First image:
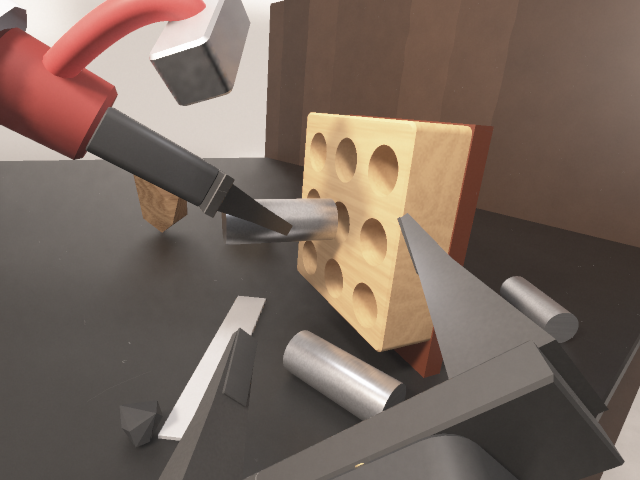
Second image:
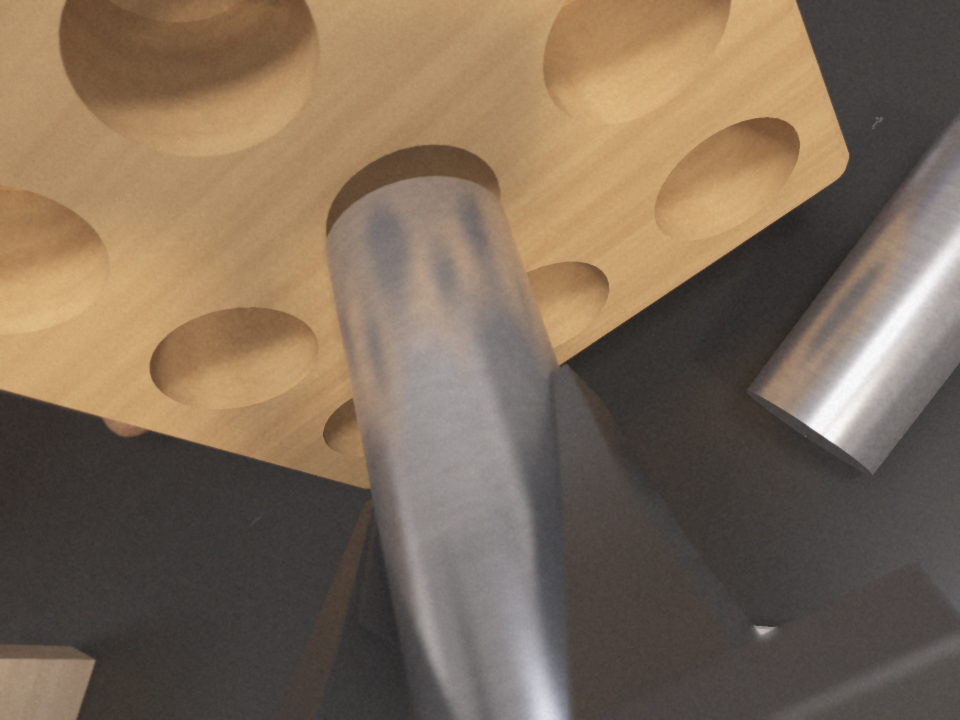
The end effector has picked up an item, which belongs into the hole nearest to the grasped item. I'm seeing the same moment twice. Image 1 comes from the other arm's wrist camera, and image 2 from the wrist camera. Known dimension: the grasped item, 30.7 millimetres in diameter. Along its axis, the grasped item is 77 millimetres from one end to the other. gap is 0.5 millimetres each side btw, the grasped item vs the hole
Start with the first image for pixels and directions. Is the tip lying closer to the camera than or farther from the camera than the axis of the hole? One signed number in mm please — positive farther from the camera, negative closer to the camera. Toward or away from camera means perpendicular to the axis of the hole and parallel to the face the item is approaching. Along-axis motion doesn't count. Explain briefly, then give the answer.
The first image: tip at x=330, y=219, hole at x=339, y=222
The second image: tip at x=417, y=242, hole at x=415, y=218
Let g be the gap along the axis, d the offset away from the first image's camera, and s the offset downward in the first image
s ≈ -2.8 mm
In the first image it looks 6.4 mm out along the axis: 0.88 g + 0.48 d = 6.4
In the second image it looks -1.2 mm across the axis (right is positive): -0.76 d + 0.65 s = -1.2
Solving: g = 7.7 mm, d = -0.8 mm
So: -0.8
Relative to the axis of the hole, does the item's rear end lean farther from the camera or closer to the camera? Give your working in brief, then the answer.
If it were straight, the item would be seen about 63° from end-on
It's seen about 69° from end-on
Its rear end leans 69 - 63 = 6° farther from the camera, so its tip points closer to the camera
So: Farther
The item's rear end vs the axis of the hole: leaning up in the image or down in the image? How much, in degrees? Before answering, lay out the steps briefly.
Tip at x=330, y=219
50 mm back along its center line: x=263, y=221
If it were straight, that would be at x=265, y=222
The difference has a component of 1.2 px up in the image
At about 1.44 px/mm, that's 1.2 / 1.44 = 0.8 mm
Its rear end leans asin(0.8 / 50) = 1° that way, so its tip points down in the image
So: 1 deg up
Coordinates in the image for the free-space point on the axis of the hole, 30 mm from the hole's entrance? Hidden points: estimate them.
x=302, y=224
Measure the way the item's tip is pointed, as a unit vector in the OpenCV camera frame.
[0.94, -0.05, 0.34]
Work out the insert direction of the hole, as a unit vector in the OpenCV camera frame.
[0.90, -0.07, 0.43]
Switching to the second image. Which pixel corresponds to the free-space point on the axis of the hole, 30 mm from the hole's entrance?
x=469, y=351
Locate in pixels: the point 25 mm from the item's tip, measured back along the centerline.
x=452, y=369
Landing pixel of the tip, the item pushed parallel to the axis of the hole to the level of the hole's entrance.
x=405, y=211
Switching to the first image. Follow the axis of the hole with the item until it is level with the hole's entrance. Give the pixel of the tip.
x=339, y=218
